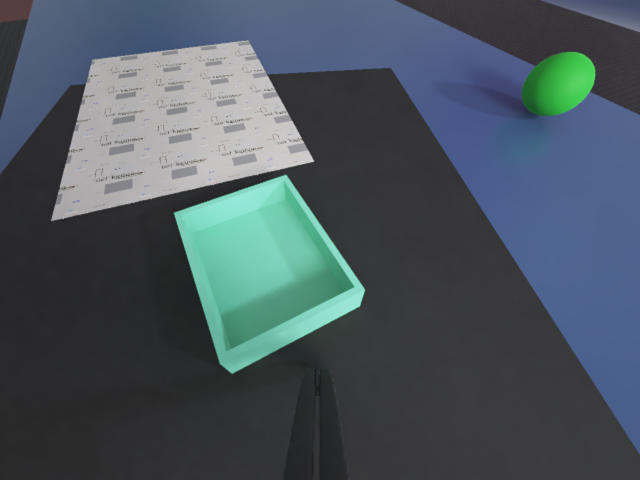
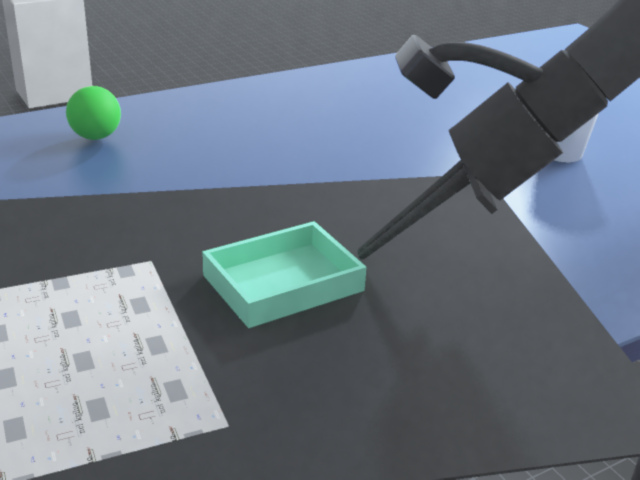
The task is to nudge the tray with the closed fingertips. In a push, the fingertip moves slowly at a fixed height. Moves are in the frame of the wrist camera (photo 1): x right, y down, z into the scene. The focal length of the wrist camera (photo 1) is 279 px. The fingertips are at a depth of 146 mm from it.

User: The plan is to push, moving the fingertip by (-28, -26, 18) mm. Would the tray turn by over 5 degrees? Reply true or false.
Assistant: true
